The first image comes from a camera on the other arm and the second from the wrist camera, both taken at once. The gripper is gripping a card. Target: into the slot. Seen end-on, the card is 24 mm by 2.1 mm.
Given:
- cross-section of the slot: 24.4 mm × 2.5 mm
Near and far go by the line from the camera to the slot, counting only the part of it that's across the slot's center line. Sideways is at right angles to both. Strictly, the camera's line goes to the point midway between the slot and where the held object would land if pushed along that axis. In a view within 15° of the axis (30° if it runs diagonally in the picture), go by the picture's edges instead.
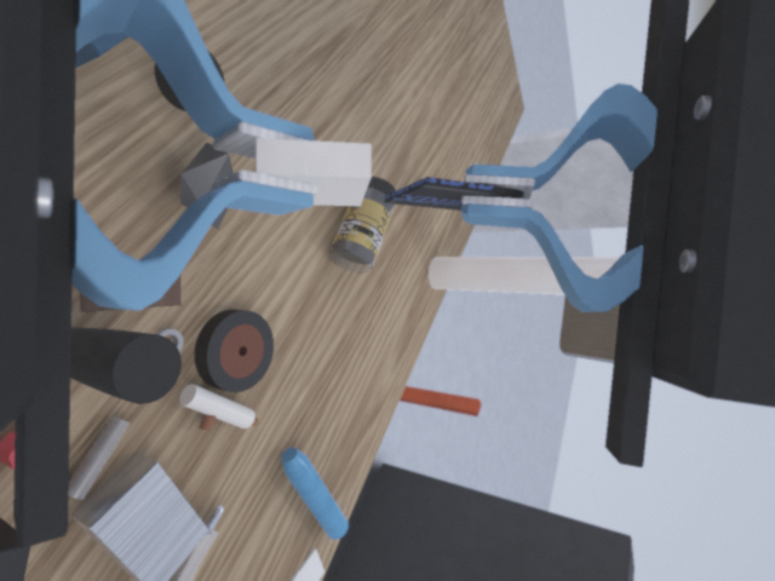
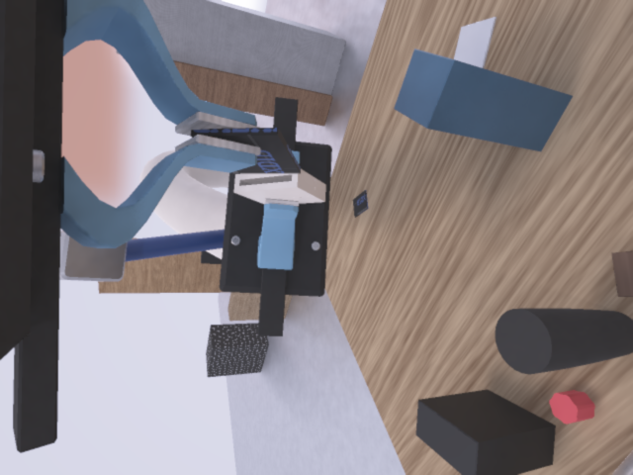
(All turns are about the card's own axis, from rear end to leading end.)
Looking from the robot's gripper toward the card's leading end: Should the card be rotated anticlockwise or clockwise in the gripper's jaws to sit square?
anticlockwise

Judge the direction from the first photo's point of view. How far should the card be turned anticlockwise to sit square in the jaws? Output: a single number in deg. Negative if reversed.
-2

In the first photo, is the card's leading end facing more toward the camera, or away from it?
toward

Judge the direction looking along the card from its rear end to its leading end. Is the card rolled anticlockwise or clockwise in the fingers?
clockwise
